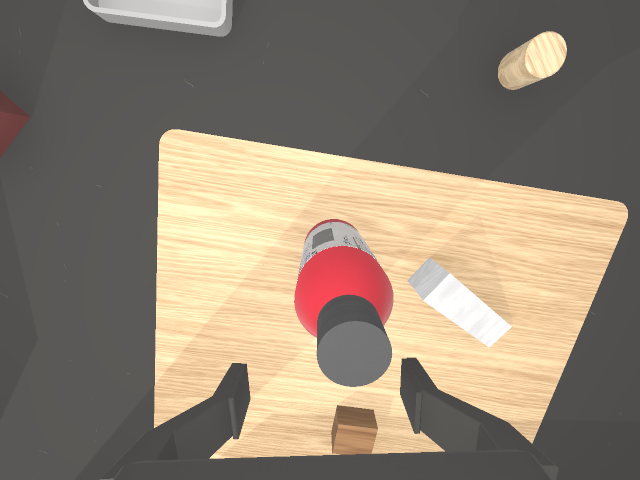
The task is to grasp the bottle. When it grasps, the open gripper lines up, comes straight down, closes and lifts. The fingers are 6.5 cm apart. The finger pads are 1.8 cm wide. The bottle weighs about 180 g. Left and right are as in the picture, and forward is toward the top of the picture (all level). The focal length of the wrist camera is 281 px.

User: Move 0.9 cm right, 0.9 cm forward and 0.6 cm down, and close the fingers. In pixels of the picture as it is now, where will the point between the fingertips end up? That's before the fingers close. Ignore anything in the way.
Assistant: [344, 351]

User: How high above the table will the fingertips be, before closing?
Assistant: 12.9 cm

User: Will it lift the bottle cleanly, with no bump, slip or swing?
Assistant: Yes
